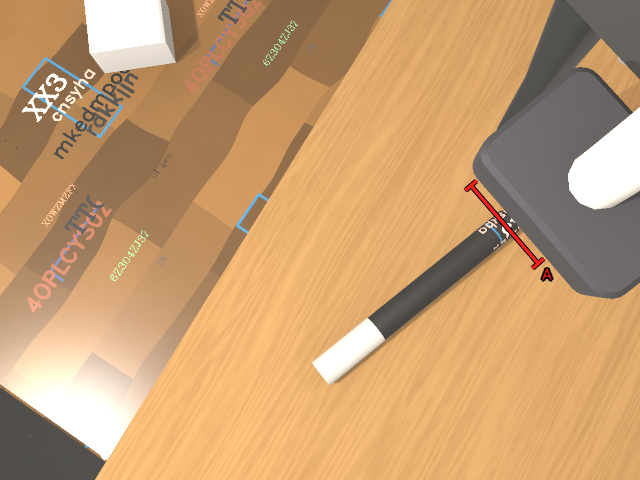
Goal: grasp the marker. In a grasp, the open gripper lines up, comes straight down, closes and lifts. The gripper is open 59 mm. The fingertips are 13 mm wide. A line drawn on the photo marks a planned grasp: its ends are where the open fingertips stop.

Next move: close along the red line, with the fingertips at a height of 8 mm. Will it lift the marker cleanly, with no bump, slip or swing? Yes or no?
Yes
